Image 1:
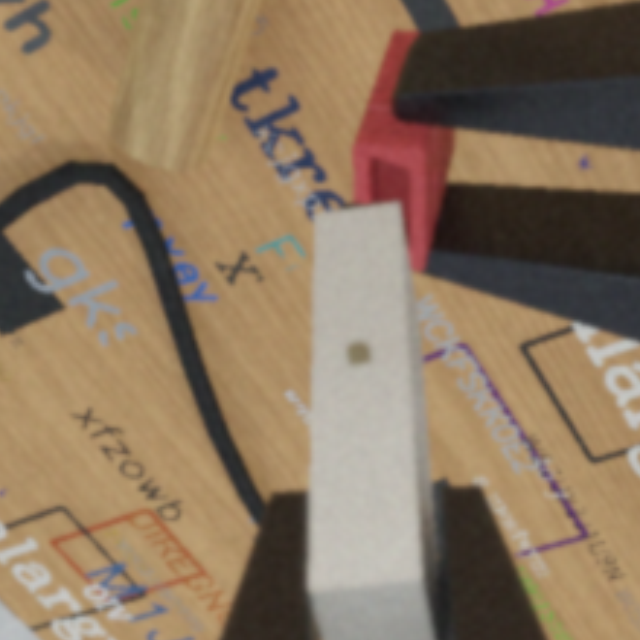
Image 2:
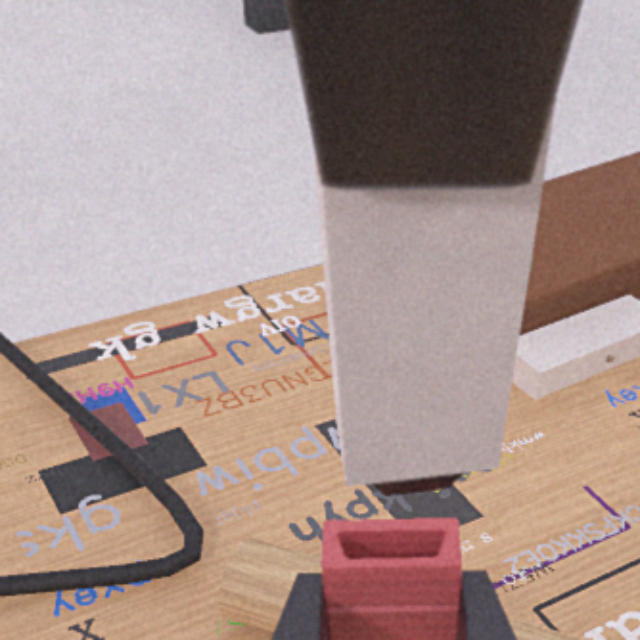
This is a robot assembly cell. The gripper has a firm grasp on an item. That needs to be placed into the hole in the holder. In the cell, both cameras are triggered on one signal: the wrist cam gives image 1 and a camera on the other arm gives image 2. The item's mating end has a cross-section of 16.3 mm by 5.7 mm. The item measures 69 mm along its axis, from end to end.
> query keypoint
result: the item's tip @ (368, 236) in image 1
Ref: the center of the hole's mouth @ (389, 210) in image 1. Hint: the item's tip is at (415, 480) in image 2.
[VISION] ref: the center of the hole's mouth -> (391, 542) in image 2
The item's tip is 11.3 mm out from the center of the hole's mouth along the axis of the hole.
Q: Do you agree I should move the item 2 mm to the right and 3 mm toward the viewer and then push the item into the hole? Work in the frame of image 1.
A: Not yet. That move goes the wrong way. Tilt the item's back end 11.1° to the left and 3.4° away from the viewer, pivoting on its tip. Roll it 7.5° clockwise, as seen from its back end. Move the item 2 mm to the right and 3 mm away from the viewer. Then push it straight in.
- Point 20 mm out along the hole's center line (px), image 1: (363, 298)
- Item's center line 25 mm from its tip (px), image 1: (372, 359)
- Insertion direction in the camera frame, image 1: [0.17, -0.71, 0.68]
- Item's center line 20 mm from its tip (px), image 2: (418, 381)
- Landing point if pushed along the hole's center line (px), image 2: (414, 538)
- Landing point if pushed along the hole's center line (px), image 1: (383, 188)

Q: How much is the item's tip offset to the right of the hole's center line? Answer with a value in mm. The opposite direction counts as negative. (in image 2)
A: 4

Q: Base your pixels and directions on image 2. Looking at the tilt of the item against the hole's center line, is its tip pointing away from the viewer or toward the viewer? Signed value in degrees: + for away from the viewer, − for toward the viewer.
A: 11.6

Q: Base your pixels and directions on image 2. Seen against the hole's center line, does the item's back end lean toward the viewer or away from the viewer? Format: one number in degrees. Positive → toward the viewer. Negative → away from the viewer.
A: 11.6

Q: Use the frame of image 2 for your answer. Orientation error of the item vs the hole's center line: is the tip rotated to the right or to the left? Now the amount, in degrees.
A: 0.5° left
